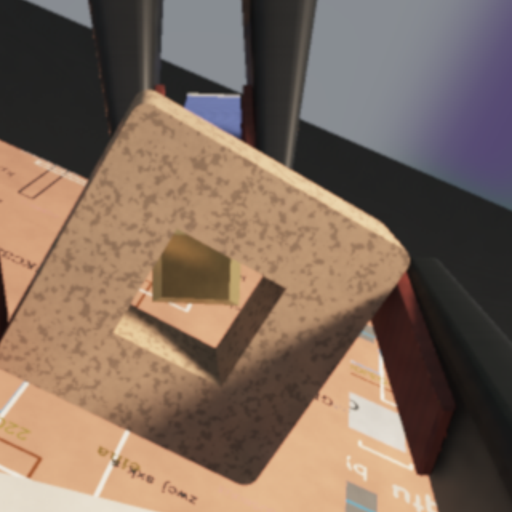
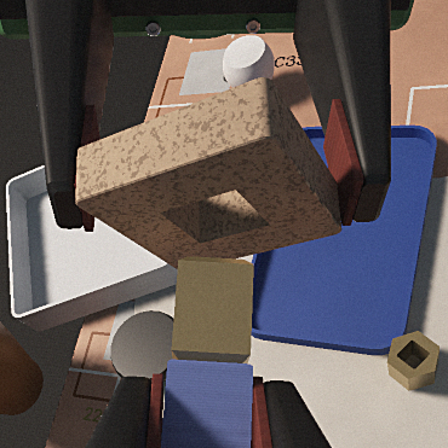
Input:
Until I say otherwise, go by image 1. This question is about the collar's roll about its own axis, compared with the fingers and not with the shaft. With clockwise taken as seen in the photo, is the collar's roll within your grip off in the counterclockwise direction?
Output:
No

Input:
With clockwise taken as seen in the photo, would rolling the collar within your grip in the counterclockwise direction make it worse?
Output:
No

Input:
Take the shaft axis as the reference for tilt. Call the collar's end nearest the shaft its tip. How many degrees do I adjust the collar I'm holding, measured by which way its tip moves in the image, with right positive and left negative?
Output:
5°

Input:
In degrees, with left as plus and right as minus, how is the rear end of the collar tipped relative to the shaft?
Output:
-5°

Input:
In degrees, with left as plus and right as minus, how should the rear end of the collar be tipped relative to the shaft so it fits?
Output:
+5°

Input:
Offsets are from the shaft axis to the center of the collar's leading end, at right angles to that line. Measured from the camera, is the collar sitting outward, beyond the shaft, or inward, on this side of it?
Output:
Inward

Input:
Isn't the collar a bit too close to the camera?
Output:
Yes

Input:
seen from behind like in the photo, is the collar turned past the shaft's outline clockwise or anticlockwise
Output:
clockwise

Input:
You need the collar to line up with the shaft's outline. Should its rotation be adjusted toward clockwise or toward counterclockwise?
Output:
It should be adjusted toward counterclockwise.

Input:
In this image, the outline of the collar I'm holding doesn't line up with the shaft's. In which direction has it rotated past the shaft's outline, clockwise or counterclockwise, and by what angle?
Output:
Clockwise, 29°.
